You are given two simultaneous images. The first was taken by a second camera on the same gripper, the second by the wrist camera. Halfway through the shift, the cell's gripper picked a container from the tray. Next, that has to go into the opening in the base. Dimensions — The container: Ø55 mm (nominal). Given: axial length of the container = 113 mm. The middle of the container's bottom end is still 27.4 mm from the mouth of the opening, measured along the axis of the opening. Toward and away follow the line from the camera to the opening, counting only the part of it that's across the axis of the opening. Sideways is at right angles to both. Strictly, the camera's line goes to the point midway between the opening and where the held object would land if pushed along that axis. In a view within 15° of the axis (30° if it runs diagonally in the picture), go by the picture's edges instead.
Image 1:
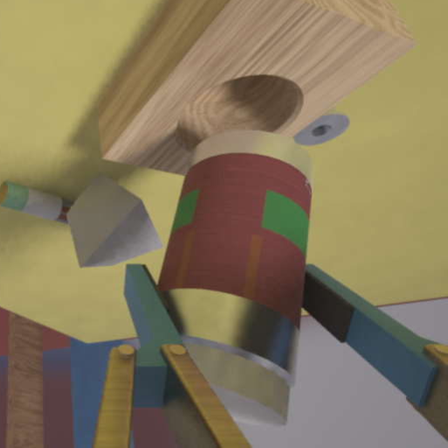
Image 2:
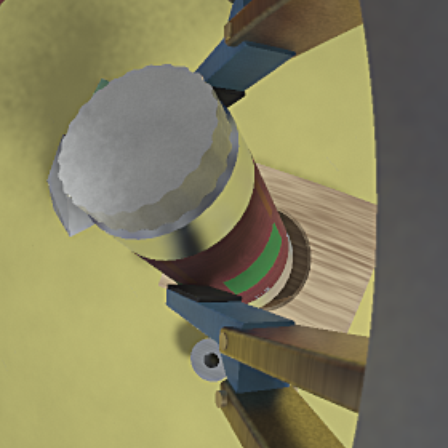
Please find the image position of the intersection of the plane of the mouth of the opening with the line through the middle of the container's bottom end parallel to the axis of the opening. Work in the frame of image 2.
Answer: [253, 258]
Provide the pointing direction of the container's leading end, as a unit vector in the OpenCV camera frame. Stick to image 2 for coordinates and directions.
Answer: [0.46, 0.36, 0.81]
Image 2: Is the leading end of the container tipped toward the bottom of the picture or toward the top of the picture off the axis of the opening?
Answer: Down
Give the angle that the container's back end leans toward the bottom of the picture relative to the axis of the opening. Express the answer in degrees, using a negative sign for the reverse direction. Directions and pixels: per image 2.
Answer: -21
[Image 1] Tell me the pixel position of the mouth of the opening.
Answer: [235, 120]
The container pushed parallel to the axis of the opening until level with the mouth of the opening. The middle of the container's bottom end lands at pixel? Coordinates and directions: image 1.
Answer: [234, 122]
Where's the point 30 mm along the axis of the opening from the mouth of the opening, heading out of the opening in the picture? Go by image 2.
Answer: [242, 259]
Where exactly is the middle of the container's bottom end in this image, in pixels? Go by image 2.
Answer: [239, 260]
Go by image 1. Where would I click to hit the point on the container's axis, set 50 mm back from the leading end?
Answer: [232, 253]
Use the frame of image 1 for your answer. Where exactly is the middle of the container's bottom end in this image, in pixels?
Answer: [247, 165]
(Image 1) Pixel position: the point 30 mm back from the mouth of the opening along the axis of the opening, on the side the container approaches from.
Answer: [249, 167]
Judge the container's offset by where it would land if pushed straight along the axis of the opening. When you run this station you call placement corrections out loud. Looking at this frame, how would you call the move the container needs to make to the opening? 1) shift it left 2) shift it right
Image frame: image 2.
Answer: 2
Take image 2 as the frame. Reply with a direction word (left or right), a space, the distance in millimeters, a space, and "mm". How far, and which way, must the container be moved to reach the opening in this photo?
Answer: right 2.2 mm
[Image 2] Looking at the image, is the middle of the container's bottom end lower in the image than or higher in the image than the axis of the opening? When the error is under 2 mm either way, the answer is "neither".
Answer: neither
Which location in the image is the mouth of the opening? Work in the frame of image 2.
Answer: [257, 257]
